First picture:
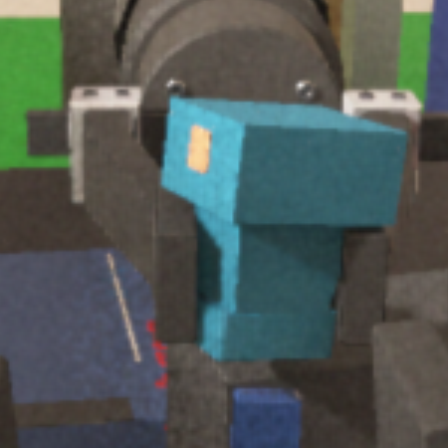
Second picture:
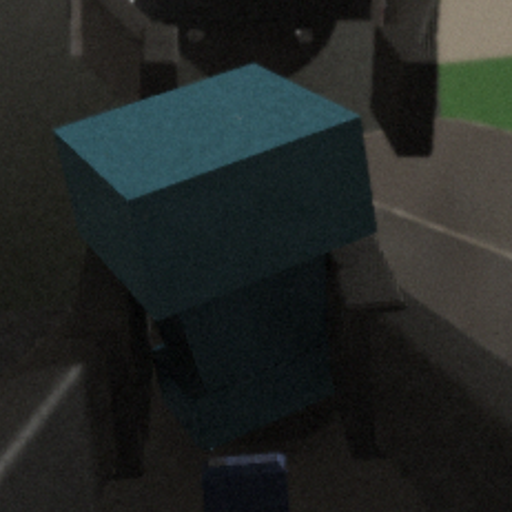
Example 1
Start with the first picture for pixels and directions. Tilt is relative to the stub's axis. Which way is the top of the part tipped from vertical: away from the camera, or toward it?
away
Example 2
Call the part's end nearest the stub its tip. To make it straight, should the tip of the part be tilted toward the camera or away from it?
The tip should be tilted 9° away from the camera.
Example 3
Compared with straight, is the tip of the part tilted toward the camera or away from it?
The tip is tilted 9° toward the camera.
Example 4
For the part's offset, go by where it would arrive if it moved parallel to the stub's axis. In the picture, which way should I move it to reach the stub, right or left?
right
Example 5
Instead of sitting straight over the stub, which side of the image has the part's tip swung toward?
Left
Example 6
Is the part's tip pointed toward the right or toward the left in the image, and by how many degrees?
Toward the left, 5°
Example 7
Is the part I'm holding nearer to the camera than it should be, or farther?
It's nearer than it should be.
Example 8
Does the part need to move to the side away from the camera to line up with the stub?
Yes
